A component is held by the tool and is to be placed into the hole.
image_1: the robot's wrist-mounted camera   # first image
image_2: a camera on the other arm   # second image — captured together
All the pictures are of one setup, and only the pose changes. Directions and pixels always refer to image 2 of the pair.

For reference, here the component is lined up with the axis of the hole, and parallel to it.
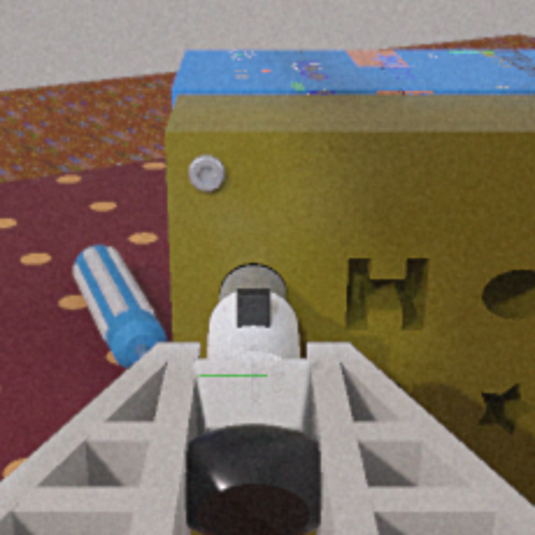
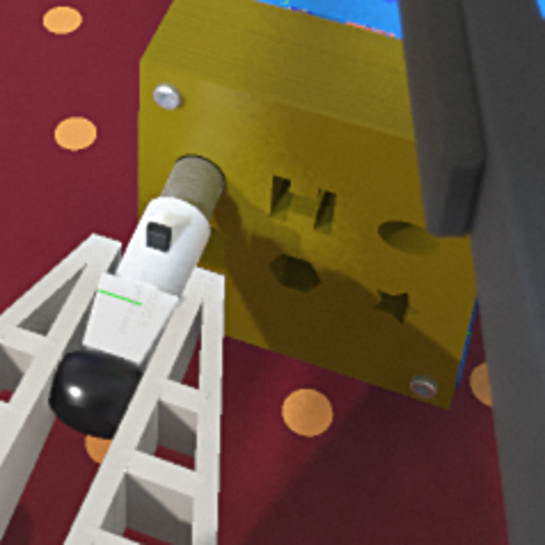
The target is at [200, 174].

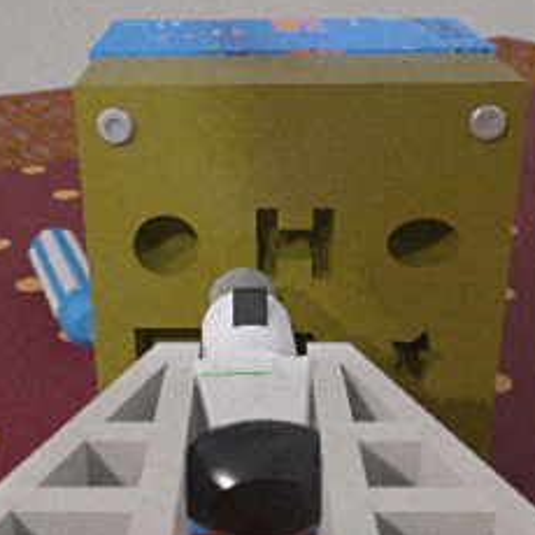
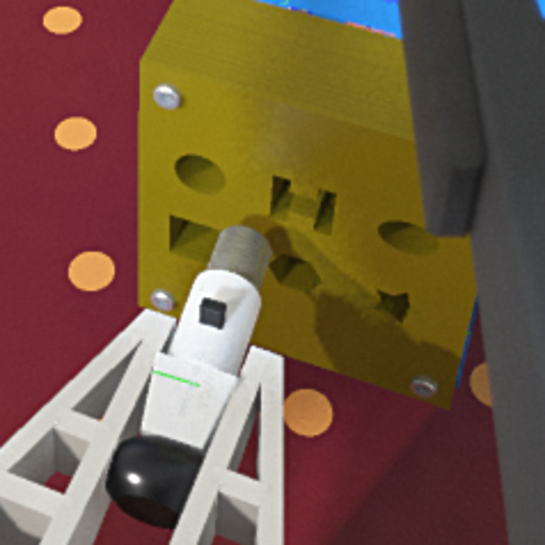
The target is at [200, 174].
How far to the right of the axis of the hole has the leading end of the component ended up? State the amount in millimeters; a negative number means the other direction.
12
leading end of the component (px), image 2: [245, 243]
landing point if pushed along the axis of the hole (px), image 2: [258, 212]

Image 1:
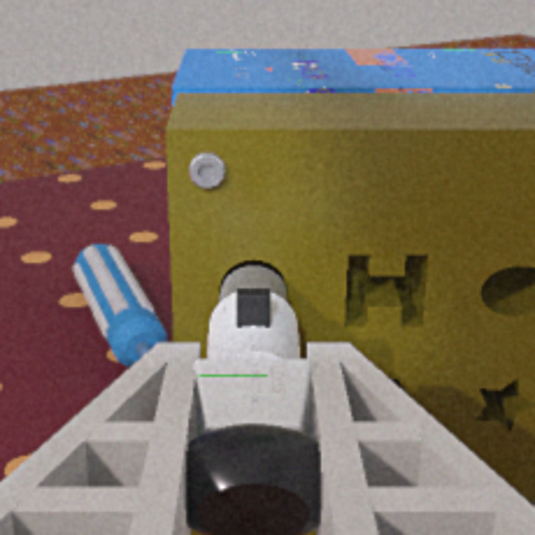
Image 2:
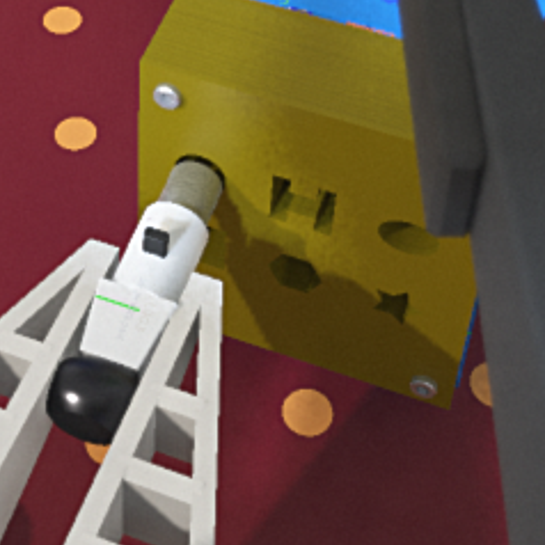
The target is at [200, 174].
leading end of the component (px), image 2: [197, 179]
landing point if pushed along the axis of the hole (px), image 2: [200, 174]

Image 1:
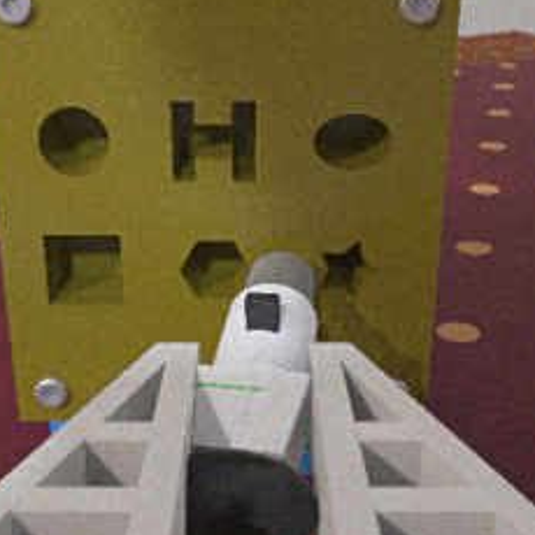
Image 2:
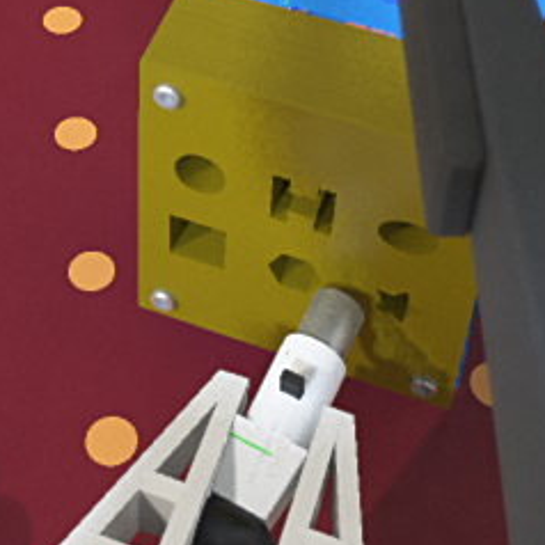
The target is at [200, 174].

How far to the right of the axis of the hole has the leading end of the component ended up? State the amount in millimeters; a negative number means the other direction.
32
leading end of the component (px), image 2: [340, 304]
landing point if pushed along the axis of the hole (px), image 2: [345, 289]

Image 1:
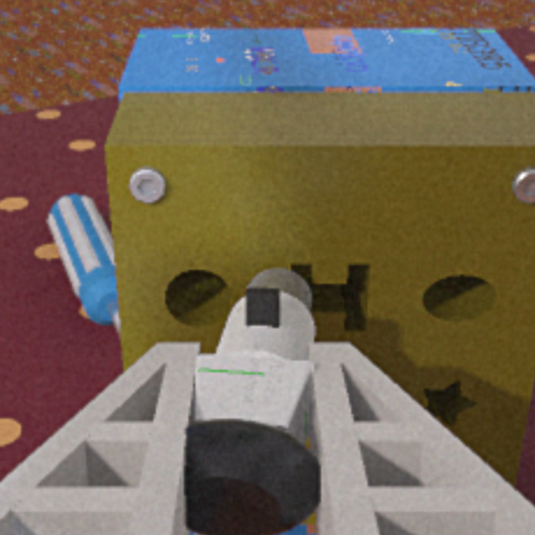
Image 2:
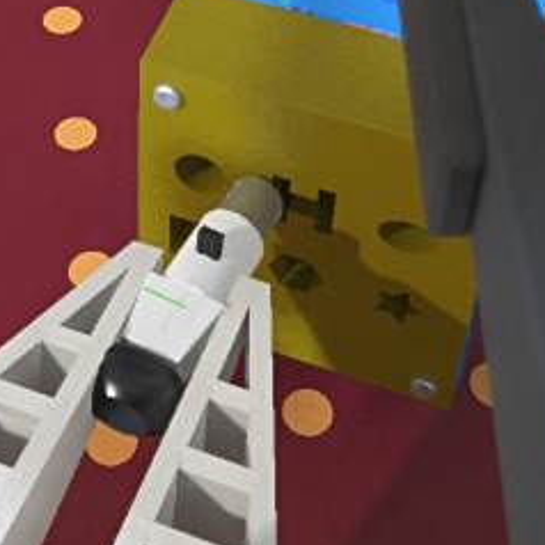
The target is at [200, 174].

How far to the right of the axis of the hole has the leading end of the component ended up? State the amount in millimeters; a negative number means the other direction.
11
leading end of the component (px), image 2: [258, 197]
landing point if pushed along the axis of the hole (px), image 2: [262, 188]

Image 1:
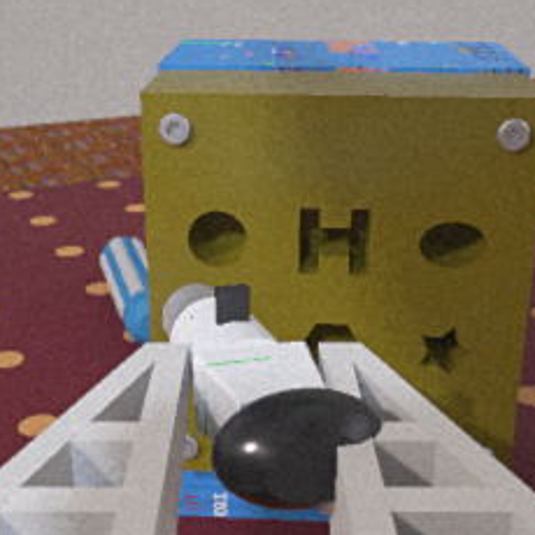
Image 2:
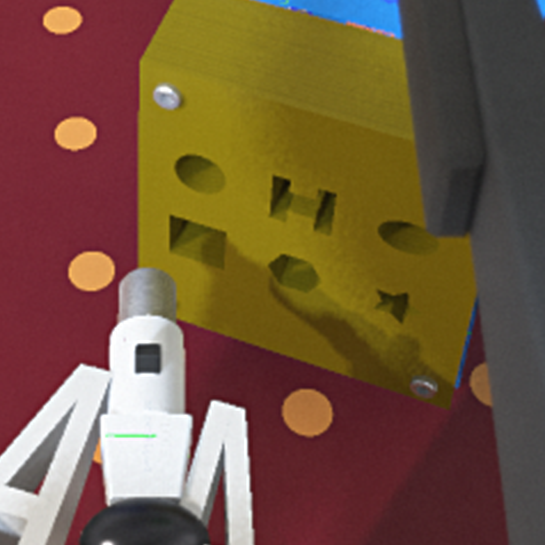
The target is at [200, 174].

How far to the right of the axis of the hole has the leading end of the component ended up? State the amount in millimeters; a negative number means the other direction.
0
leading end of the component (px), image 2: [147, 286]
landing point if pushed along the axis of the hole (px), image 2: [194, 186]
